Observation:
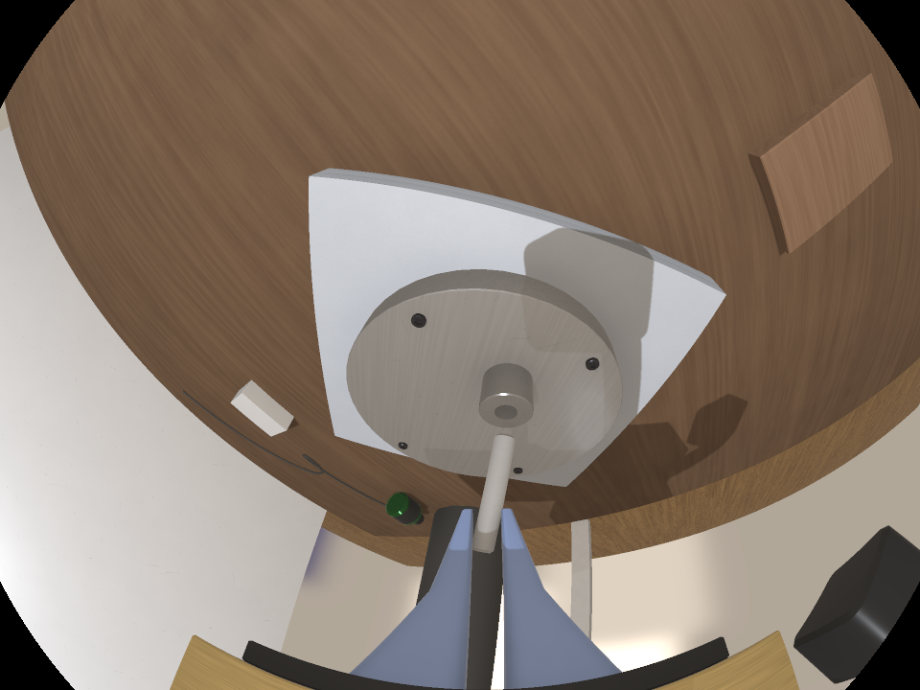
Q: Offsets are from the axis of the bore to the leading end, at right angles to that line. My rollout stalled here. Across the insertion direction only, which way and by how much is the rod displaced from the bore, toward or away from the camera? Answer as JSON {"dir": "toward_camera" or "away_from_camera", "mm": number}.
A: {"dir": "away_from_camera", "mm": 2.6}
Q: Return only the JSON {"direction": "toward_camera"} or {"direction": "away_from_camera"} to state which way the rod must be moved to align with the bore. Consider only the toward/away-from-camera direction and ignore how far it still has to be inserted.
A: {"direction": "toward_camera"}
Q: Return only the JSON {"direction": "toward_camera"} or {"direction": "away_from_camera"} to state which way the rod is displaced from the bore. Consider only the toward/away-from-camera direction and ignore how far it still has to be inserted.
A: {"direction": "away_from_camera"}
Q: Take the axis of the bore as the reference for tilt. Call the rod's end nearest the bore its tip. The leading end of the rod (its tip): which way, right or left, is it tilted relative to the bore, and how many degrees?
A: Right, 6°
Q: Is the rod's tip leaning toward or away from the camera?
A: It's leaning toward the camera.
